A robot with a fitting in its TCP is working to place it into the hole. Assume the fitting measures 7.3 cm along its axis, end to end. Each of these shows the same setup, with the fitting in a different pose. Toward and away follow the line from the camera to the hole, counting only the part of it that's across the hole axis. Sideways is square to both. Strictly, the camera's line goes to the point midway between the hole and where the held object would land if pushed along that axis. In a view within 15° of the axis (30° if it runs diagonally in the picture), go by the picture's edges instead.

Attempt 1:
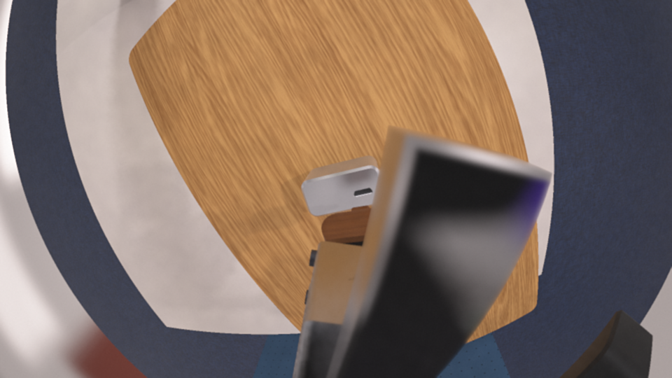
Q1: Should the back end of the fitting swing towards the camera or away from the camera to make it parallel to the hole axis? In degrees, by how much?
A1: 1 degree towards
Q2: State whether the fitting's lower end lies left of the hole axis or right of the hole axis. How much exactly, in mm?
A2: 1.9 mm left
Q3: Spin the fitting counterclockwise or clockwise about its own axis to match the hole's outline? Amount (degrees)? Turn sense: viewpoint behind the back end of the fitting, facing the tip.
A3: 1 degree counterclockwise
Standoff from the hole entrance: 25.5 mm

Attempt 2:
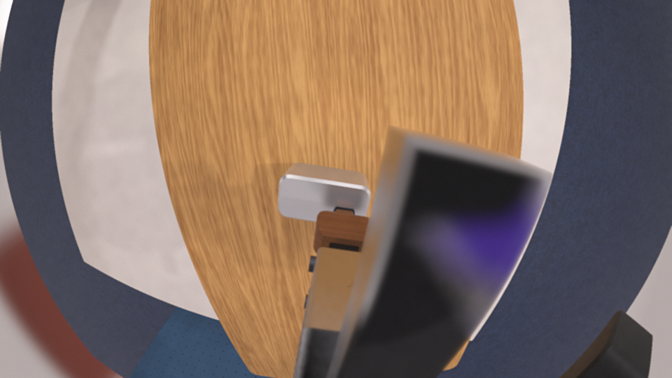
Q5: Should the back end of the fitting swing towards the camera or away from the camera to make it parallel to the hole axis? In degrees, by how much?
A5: 0 degrees
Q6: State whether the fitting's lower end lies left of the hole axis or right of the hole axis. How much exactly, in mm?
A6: 0.0 mm
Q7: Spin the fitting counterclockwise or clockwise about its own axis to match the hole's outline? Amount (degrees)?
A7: 0 degrees
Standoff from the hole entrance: 1.6 mm

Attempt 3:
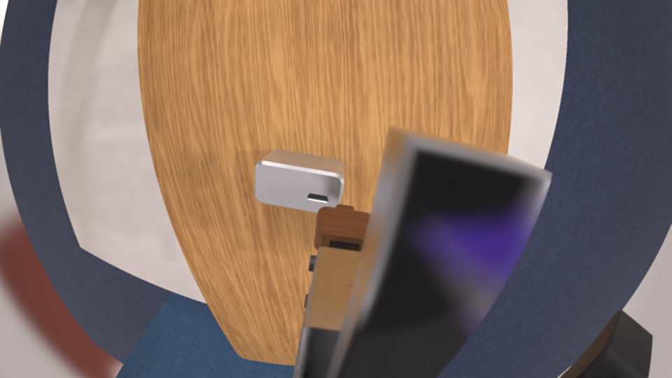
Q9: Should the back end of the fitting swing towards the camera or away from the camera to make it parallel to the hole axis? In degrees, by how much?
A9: 0 degrees
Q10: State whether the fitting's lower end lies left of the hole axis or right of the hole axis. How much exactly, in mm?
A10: 17.7 mm right
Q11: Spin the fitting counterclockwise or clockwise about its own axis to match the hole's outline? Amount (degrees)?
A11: 1 degree clockwise
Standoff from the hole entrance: 4.7 mm

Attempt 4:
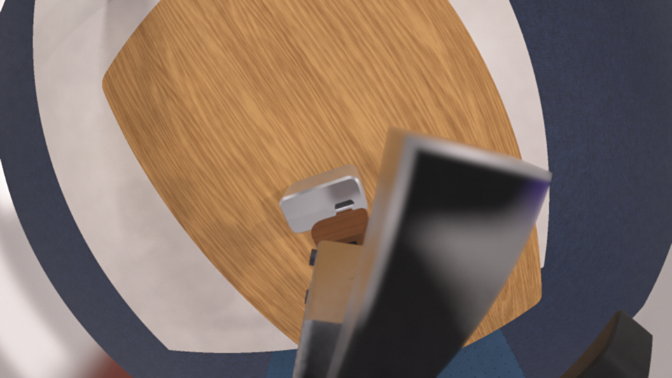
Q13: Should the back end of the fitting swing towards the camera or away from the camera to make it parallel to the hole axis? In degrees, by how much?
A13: 0 degrees
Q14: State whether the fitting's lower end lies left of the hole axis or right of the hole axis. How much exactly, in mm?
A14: 0.4 mm right
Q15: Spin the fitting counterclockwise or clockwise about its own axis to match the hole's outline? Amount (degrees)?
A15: 0 degrees
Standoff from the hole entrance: 11.6 mm

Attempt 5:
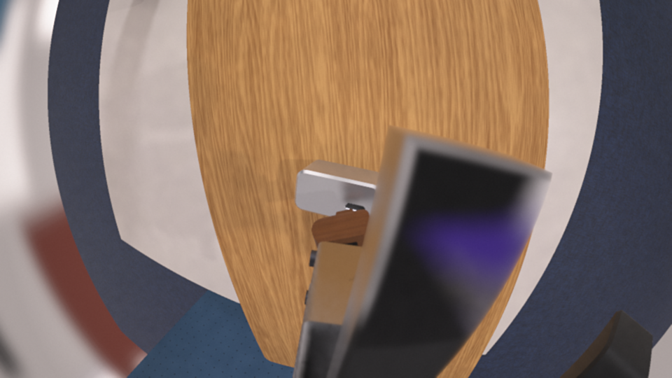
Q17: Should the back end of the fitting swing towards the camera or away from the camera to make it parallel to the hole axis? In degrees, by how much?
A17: 4 degrees away
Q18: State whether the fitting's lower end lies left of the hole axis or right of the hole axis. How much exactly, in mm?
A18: 5.2 mm left
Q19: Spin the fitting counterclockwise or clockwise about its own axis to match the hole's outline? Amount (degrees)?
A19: 23 degrees clockwise
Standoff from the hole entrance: 9.9 mm

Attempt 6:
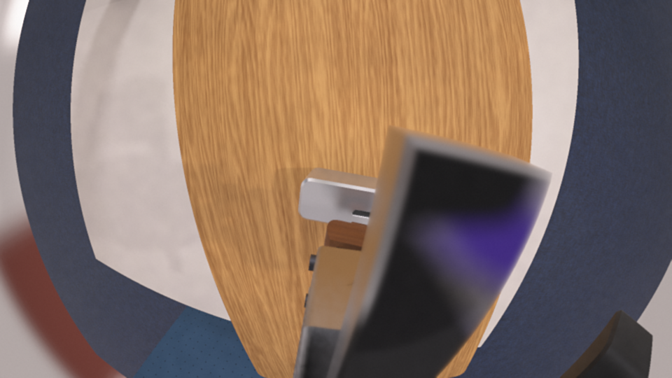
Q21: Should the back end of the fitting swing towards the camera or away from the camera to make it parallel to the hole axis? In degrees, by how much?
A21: 6 degrees away
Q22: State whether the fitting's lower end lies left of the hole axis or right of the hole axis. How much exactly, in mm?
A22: 2.2 mm left
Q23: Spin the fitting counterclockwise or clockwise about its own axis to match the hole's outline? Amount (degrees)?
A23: 0 degrees
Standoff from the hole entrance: 9.1 mm
